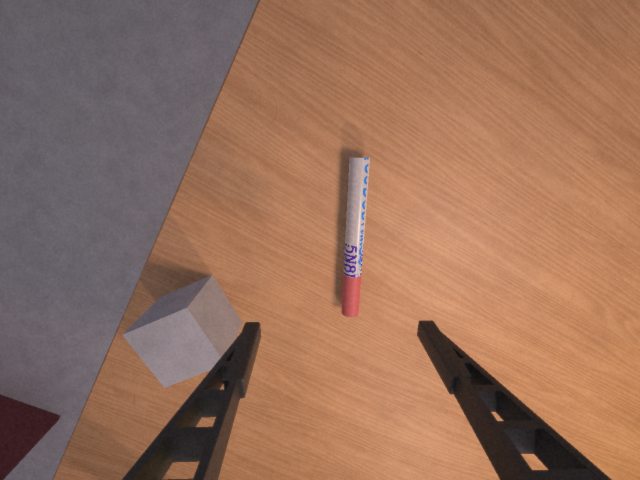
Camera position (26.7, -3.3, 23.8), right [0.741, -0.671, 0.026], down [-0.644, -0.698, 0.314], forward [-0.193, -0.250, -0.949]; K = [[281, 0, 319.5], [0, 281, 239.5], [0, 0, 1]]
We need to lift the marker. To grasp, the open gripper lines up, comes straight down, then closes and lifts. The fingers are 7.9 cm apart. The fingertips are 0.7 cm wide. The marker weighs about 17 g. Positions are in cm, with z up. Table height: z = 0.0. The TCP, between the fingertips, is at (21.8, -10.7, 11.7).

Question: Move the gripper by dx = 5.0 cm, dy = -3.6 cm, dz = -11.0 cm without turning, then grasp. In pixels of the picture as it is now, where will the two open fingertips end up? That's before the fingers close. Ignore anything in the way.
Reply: (352, 243) and (442, 242)

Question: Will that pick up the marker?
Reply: No

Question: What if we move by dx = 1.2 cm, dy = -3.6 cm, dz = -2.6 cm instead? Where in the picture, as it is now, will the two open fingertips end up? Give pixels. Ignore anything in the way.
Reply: (325, 328) and (452, 326)

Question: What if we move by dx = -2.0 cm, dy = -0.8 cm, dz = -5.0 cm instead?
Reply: (261, 309) and (375, 308)

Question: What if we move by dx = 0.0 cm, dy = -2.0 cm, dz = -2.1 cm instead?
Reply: (291, 328) and (424, 326)

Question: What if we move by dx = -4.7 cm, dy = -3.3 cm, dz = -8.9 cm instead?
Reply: (268, 321) and (359, 320)

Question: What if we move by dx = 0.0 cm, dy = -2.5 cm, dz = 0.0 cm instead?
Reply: (295, 358) and (444, 356)

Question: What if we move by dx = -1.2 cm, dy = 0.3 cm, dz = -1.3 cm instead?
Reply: (246, 324) and (389, 323)

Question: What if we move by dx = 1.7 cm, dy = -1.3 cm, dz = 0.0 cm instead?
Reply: (303, 325) and (459, 323)
